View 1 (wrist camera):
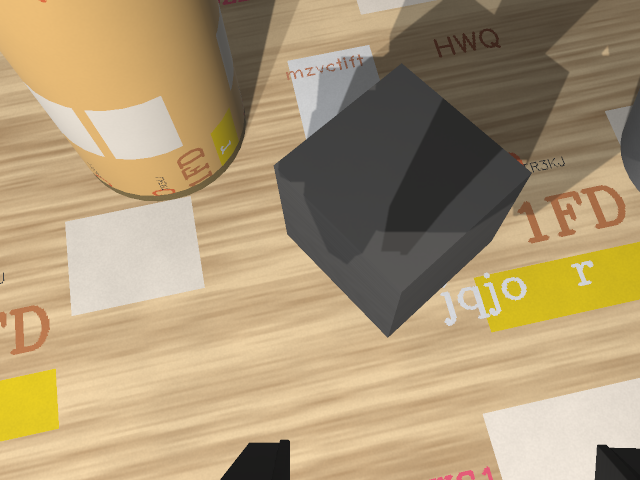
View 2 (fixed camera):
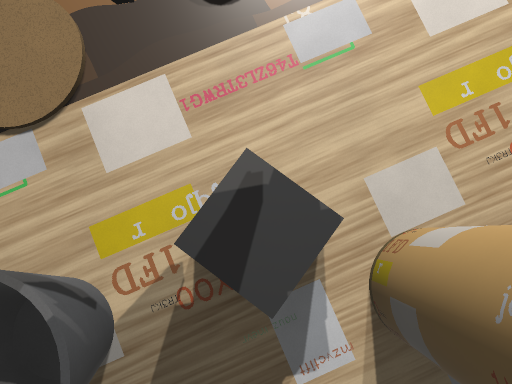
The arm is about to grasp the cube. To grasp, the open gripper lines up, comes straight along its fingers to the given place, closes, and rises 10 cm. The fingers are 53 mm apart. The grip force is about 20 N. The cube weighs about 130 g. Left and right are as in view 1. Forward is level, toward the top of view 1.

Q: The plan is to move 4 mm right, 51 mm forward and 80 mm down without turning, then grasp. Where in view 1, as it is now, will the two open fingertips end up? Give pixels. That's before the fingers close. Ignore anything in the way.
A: [322, 307] and [488, 308]

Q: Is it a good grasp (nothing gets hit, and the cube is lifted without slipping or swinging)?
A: No
